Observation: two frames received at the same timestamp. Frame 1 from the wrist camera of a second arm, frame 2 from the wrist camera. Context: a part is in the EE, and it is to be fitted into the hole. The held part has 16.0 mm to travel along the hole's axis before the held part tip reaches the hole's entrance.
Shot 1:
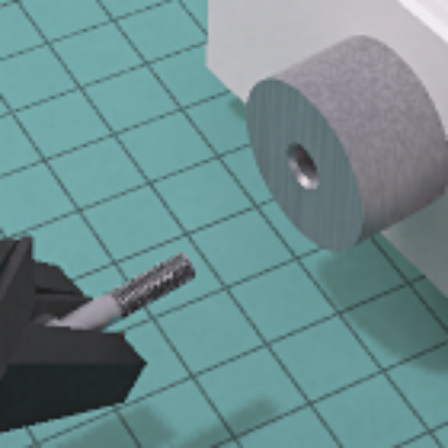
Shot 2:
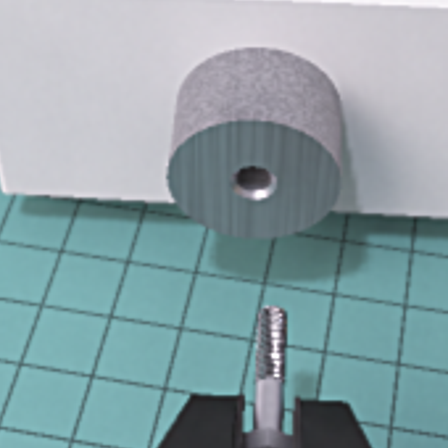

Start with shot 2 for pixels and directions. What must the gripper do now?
Shift the part 2.8 mm left and 1.7 mm to the near side. Then push it straight in.
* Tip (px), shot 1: (186,265)
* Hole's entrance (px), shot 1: (302,166)
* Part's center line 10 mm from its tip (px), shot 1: (99,314)
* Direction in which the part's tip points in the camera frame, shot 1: [0.79, -0.40, 0.47]
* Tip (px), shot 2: (272,313)
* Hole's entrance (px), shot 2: (253,182)
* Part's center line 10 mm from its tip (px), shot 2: (269,399)
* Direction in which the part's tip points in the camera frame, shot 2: [0.07, -0.79, 0.61]
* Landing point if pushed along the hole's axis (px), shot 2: (278,194)
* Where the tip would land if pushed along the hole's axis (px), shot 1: (319,194)
